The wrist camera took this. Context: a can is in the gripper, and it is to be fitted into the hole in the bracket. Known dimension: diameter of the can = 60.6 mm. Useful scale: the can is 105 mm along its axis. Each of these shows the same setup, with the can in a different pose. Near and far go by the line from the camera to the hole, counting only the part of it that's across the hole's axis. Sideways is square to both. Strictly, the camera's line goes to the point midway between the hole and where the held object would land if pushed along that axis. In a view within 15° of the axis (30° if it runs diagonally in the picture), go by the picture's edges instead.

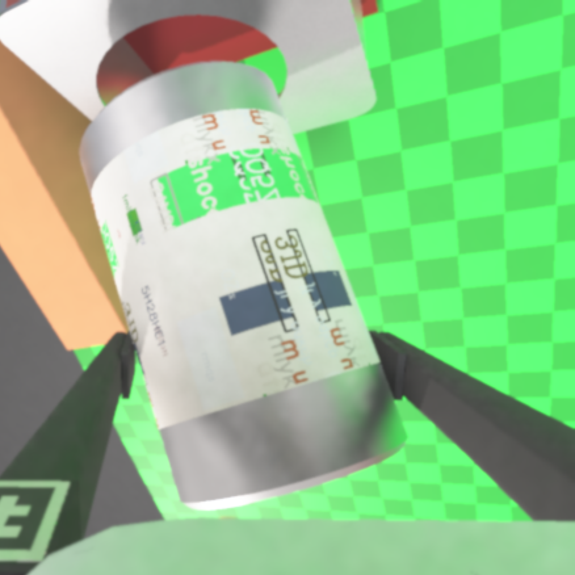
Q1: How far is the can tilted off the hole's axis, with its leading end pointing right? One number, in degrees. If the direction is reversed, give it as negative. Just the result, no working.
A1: -17
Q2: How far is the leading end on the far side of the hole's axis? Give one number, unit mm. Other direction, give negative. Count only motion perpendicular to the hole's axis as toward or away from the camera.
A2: -11
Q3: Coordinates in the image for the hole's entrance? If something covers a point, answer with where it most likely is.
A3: (190, 87)
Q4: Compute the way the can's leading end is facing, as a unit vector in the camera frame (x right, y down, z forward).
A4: [-0.28, -0.94, 0.20]

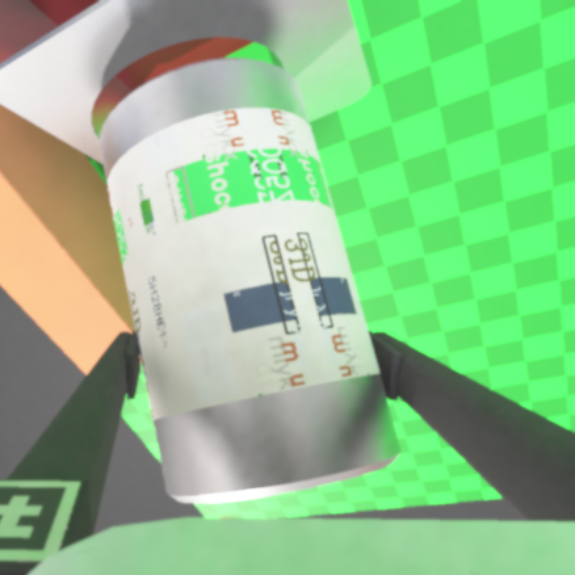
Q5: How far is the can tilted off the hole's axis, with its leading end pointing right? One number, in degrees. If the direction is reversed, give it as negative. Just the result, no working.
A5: 0
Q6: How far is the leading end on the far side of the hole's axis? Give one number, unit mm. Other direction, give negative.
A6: -8
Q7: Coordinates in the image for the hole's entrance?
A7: (187, 106)
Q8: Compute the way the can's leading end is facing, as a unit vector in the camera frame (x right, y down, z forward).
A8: [-0.19, -0.96, 0.20]

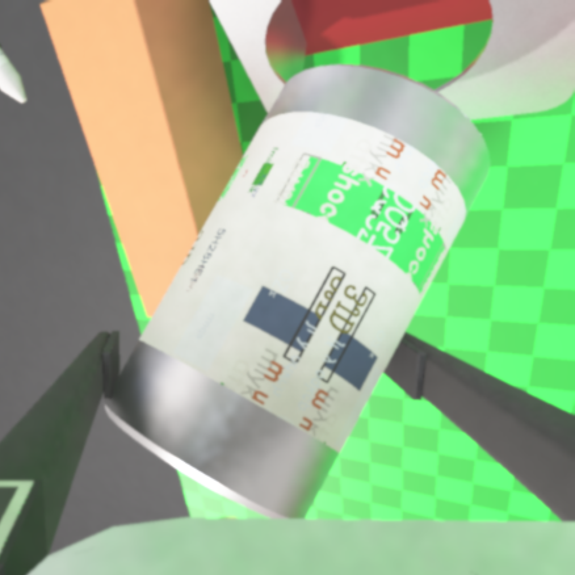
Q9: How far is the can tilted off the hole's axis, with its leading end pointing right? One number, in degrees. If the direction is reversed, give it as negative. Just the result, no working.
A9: 20
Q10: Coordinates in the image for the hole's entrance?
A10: (370, 45)
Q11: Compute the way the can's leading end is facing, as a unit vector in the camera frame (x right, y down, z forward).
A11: [0.49, -0.87, 0.07]

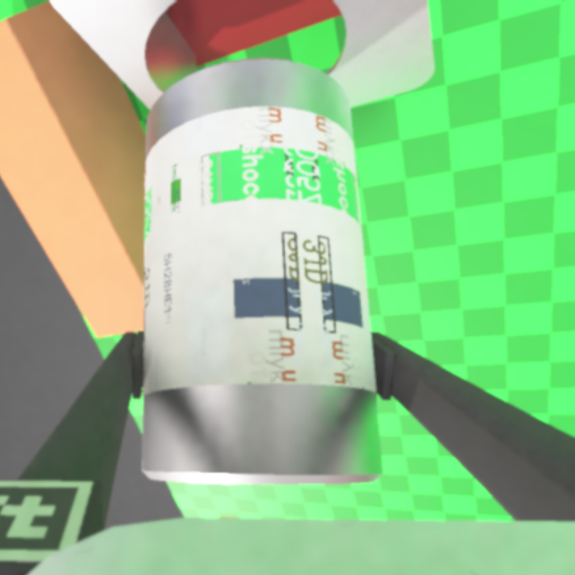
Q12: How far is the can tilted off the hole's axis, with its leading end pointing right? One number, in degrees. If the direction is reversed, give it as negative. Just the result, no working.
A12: 0
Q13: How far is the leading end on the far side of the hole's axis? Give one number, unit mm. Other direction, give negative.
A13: 0
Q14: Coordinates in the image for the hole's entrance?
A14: (242, 56)
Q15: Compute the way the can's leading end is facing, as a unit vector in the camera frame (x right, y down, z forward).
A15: [0.01, -0.97, 0.25]

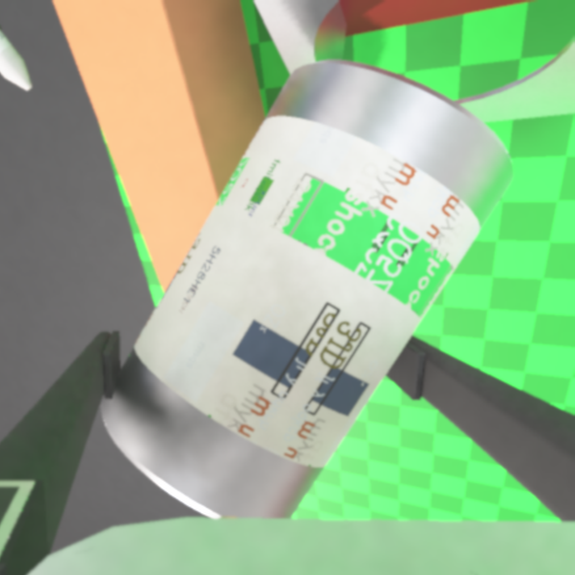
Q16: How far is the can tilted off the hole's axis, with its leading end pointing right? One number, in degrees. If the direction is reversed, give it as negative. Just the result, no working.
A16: 26
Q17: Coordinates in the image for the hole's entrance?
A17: (436, 45)
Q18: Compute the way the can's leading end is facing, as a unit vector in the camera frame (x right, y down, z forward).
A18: [0.50, -0.86, -0.14]

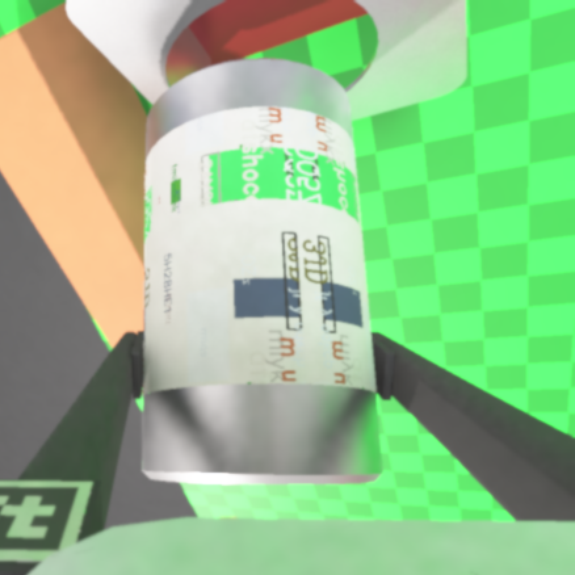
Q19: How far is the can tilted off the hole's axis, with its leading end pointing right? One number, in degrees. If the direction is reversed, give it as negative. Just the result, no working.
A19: 1
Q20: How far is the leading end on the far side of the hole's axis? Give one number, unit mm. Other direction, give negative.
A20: 4
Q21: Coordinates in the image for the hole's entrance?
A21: (268, 67)
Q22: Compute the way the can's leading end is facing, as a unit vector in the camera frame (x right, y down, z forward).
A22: [0.01, -0.97, 0.25]
